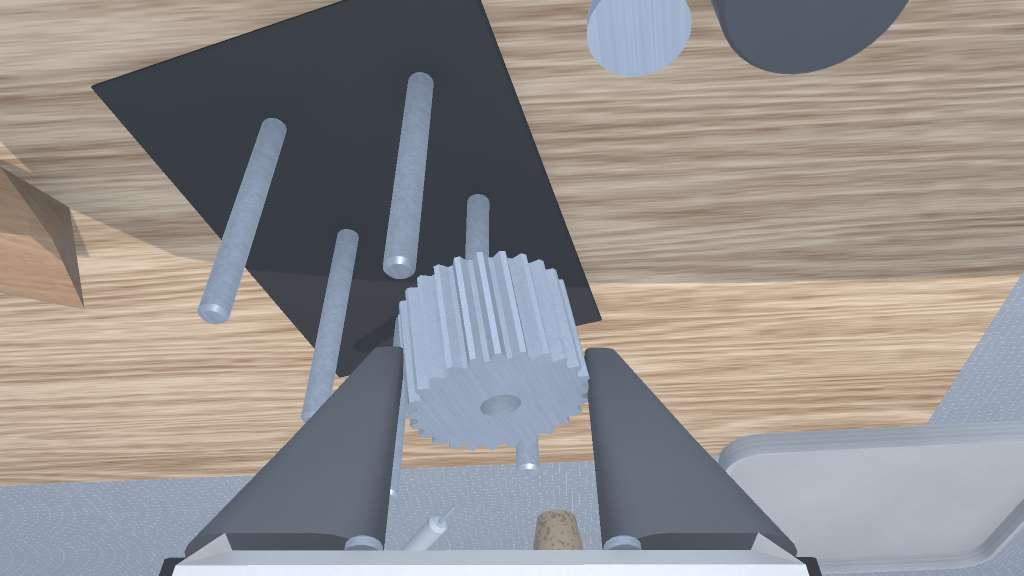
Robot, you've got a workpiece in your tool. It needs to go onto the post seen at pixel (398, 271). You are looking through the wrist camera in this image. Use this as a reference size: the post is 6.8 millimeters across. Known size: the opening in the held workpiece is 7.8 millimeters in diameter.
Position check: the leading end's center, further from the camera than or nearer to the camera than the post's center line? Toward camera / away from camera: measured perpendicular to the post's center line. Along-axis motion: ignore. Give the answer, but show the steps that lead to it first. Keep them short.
Leading end at (483, 308), post at (398, 271)
Gap along the axis ≈ 5.8 mm
Pushed straight on, it lands at (483, 287)
Its miss has a component of 10.5 px further from the camera
Scale that way ≈ 3.25 px/mm
Offset = 10.5 / 3.25 = 3.2 mm
=> further

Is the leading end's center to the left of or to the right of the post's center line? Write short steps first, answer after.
Leading end at (483, 308), post at (398, 271)
Gap along the axis ≈ 5.8 mm
Pushed straight on, it lands at (483, 287)
Its miss has a component of 85.7 px to the right
Scale that way ≈ 4.79 px/mm
Offset = 85.7 / 4.79 = 17.9 mm
=> right

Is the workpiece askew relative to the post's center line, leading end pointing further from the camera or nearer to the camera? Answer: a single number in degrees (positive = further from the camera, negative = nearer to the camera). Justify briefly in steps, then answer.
Leading end at (483, 308)
20 mm back along its center line: (497, 390)
If it were straight, that would be at (482, 388)
The difference has a component of 2.7 px further from the camera
At about 3.05 px/mm, that's 2.7 / 3.05 = 0.9 mm
Its rear end leans asin(0.9 / 20) = 3° that way, so its leading end points nearer to the camera
=> -3

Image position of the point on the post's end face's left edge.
(387, 270)

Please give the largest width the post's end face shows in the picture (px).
22 px

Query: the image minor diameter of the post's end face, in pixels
15 px

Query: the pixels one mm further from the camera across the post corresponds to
3.3

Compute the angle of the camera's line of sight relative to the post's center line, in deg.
47°

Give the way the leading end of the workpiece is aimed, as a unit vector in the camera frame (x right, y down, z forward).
[-0.16, -0.77, 0.62]
